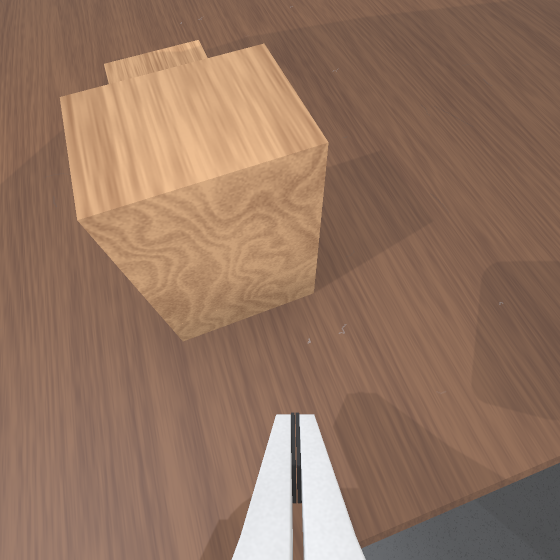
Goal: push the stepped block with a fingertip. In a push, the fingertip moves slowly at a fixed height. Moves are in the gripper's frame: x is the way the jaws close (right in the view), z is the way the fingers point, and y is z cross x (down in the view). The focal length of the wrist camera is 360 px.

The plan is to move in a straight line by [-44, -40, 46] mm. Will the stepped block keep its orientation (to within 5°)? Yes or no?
No

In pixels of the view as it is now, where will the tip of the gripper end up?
[161, 237]

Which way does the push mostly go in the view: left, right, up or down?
up
